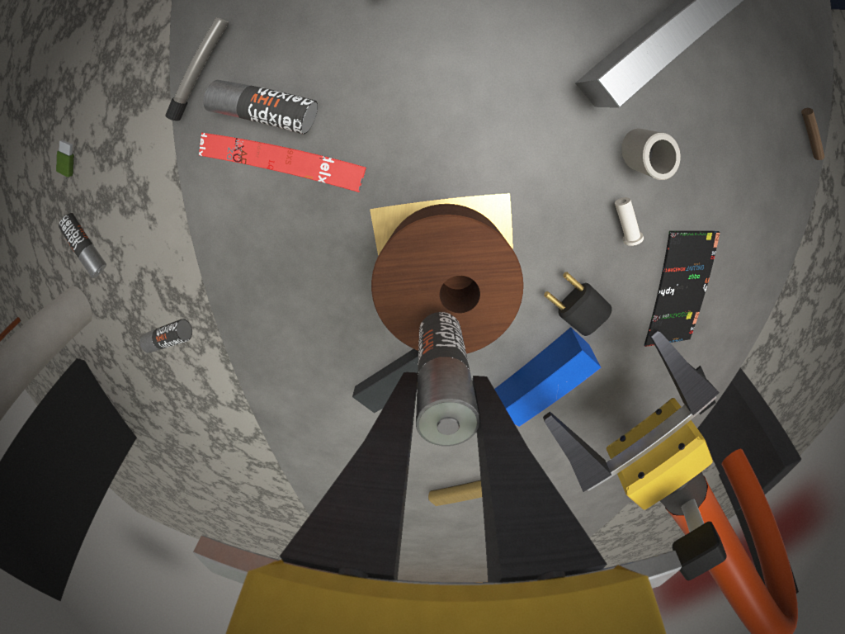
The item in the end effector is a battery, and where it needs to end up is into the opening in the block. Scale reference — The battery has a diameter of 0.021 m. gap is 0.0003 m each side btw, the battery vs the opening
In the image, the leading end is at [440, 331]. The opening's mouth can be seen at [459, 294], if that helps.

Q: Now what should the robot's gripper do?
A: Swing the battery's back end 3.2 deg left and 3.2 deg away from the camera, pivoting on its leading end. Shift the battery 10.7 mm right and 13.4 mm towards the camera. Then push it straight in.
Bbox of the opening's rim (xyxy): [439, 275, 480, 313]
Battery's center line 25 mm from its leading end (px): [442, 355]
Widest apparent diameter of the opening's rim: 41 px
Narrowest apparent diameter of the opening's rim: 37 px
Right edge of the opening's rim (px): [480, 294]
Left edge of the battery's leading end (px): [419, 332]
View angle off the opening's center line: 23.1 deg
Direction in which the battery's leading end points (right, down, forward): [0.00, -0.41, 0.91]
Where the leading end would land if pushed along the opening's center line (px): [440, 318]
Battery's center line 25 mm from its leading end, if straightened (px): [439, 358]
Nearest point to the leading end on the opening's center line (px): [461, 306]
